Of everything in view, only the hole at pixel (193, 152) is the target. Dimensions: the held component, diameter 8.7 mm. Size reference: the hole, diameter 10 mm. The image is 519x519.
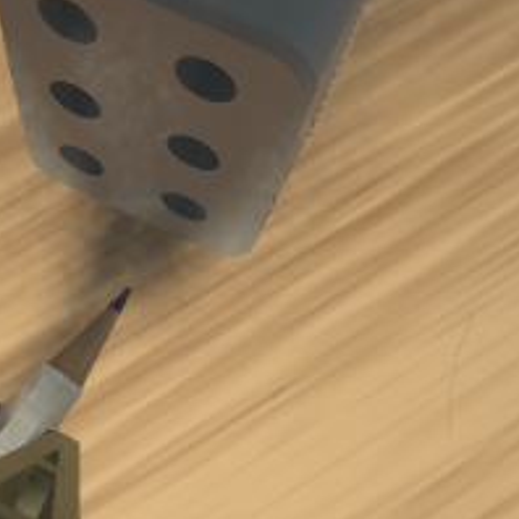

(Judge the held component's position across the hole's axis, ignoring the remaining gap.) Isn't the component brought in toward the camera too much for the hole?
No
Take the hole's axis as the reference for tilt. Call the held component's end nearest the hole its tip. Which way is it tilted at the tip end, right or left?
right
